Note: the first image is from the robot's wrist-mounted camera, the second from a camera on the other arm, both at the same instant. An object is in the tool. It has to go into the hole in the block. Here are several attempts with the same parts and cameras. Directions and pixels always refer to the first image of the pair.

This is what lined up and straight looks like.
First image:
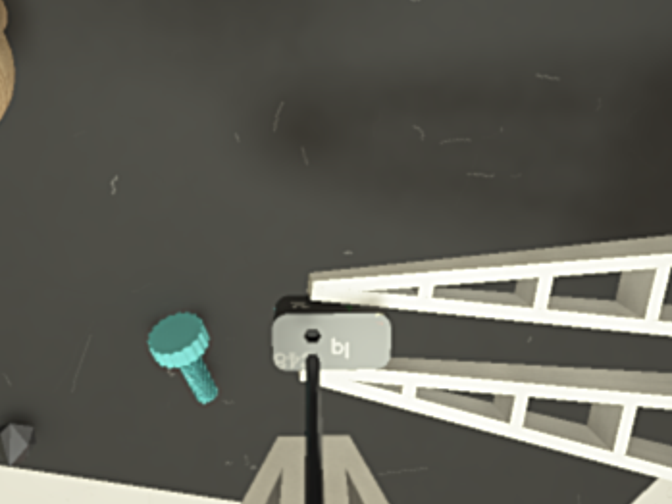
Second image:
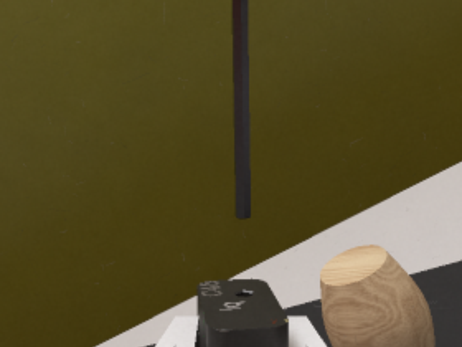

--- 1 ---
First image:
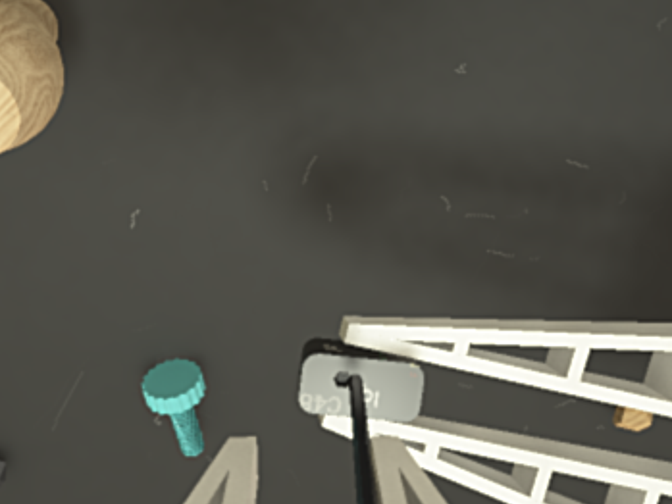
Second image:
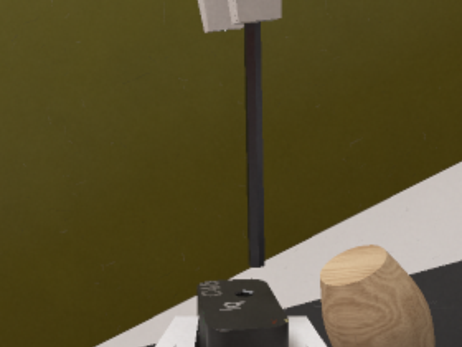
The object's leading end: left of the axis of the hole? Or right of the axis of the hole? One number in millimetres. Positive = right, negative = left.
3
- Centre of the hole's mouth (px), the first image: (342, 379)
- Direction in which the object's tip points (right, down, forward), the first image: [0.01, -0.17, 0.99]
